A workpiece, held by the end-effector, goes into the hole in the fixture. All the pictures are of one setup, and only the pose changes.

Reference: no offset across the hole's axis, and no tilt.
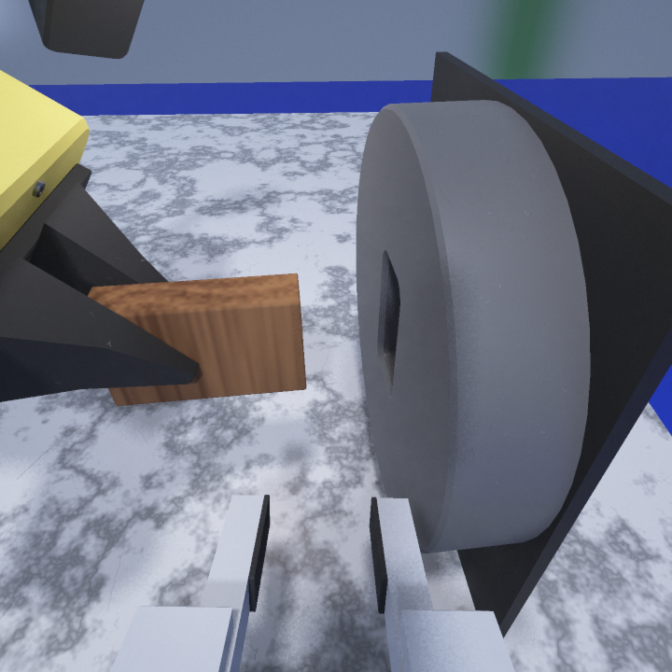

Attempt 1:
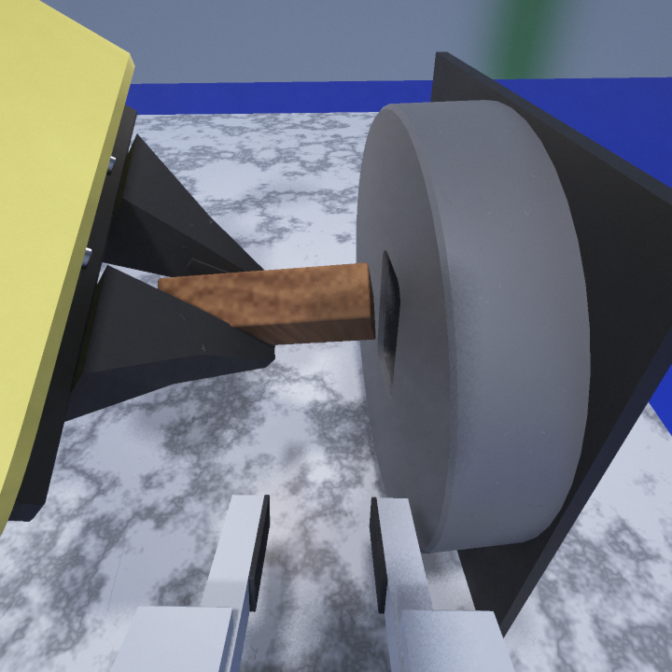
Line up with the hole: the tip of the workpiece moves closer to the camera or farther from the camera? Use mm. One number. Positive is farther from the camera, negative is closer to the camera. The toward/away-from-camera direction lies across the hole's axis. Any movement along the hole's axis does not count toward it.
+5.9
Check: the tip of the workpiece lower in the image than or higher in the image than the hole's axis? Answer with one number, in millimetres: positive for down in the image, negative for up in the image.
-7.7
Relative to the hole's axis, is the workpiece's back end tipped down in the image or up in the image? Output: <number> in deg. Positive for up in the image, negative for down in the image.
+0.8
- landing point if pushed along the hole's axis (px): (388, 303)
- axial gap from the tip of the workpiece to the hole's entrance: 5.5 mm

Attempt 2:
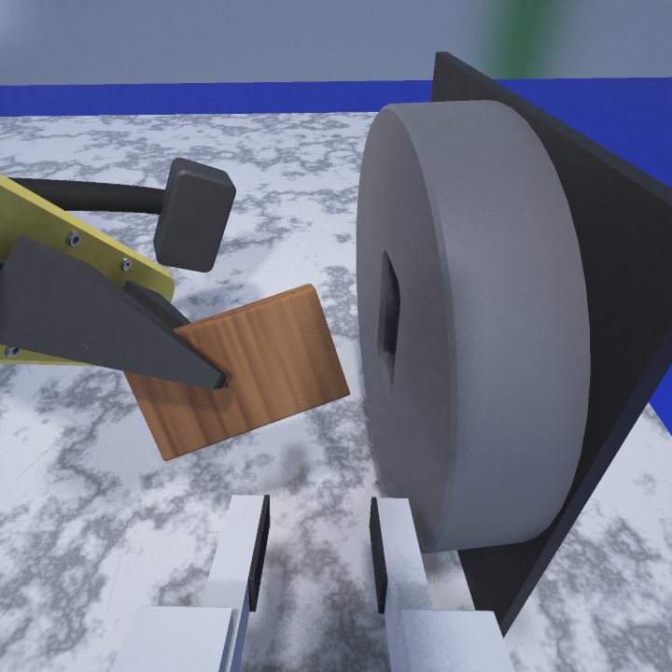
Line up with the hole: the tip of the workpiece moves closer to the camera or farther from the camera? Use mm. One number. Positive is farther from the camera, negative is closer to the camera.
-2.0
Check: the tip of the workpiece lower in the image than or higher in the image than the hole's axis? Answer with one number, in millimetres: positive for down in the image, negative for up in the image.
+2.2
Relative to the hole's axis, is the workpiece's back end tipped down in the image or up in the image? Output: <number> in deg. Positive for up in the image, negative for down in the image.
-14.7
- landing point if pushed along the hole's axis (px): (386, 333)
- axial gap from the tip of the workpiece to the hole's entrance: 19.5 mm

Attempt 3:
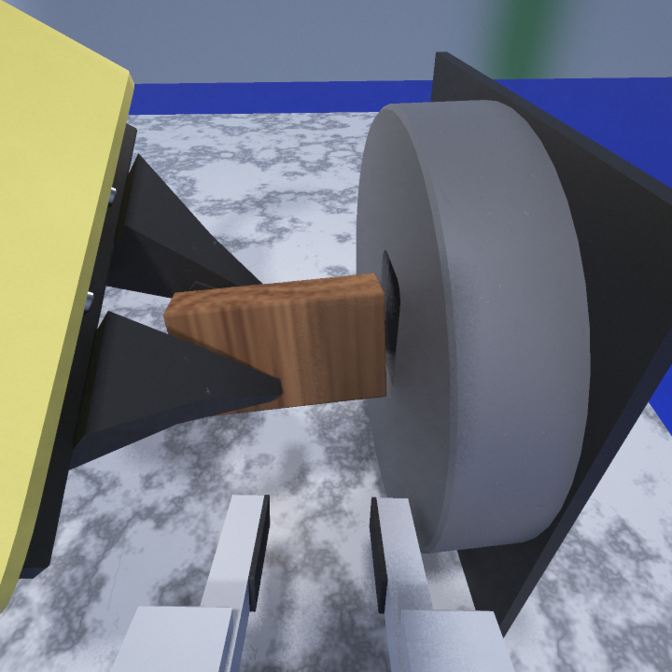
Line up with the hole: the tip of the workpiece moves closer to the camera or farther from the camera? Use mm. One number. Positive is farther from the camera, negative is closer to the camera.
+5.6
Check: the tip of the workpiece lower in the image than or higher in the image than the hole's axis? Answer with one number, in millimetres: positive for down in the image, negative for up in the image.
+2.7
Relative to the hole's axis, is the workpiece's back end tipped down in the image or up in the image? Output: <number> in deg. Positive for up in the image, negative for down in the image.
-1.5
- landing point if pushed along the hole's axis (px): (390, 334)
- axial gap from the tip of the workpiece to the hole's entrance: 3.3 mm

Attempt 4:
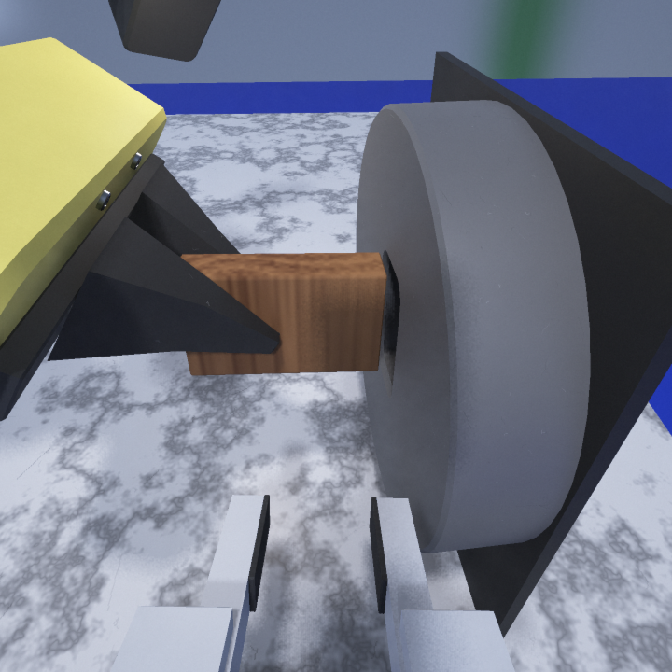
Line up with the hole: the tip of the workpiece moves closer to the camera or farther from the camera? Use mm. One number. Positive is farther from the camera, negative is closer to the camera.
-0.2
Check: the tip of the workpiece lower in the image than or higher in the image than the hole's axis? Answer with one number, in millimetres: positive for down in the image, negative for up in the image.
-4.8
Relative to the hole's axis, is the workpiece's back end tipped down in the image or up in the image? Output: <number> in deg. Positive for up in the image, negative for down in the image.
+3.3
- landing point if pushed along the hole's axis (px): (386, 312)
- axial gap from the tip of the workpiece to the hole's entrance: 2.4 mm

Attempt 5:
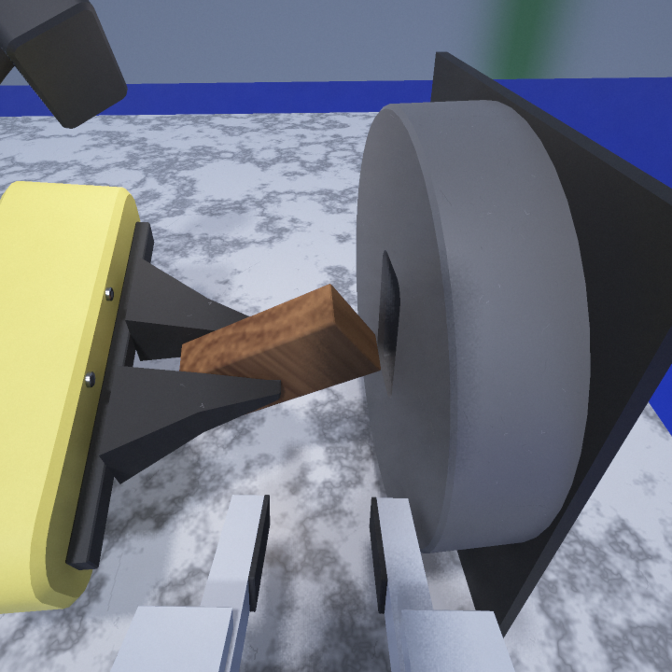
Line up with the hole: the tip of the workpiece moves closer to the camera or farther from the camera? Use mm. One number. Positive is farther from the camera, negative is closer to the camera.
-7.4
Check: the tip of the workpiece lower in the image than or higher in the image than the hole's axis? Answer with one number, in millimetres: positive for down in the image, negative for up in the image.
0.0
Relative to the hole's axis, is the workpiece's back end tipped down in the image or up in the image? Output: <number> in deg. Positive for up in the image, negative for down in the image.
-14.9
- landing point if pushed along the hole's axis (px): (383, 327)
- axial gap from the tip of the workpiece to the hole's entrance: 9.3 mm

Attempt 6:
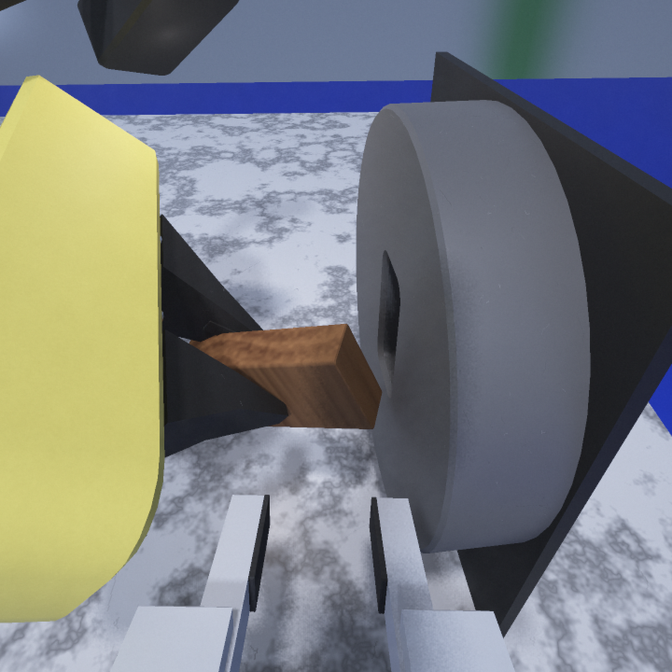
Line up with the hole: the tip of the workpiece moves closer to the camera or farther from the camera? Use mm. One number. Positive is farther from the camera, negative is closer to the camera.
+0.7
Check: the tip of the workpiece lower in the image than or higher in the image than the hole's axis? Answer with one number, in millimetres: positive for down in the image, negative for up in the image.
+16.8
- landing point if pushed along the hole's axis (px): (391, 376)
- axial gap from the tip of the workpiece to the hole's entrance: 10.4 mm

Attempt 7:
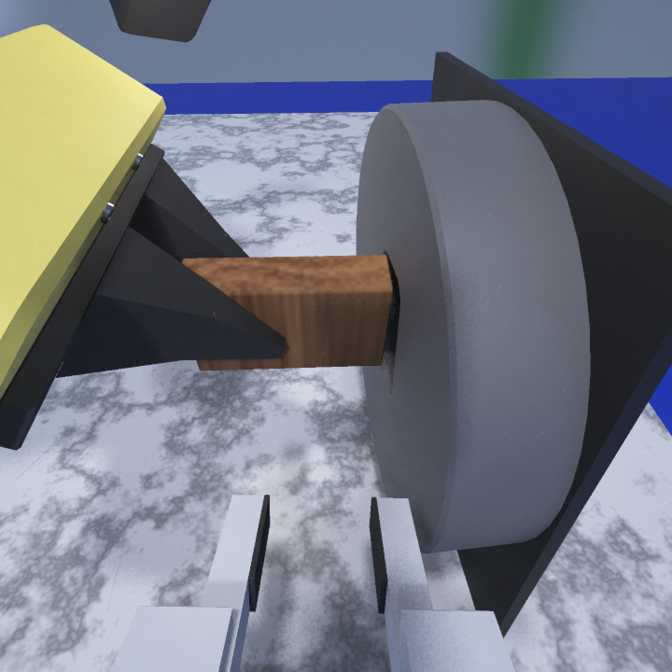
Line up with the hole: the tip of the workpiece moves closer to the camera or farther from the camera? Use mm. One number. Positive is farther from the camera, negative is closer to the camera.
+0.4
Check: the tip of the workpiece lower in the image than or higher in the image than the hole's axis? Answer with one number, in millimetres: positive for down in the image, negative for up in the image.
-4.7
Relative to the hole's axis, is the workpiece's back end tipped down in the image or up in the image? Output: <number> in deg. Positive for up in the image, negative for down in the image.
+2.9
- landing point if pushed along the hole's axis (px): (386, 313)
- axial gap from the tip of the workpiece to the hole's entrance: 0.8 mm
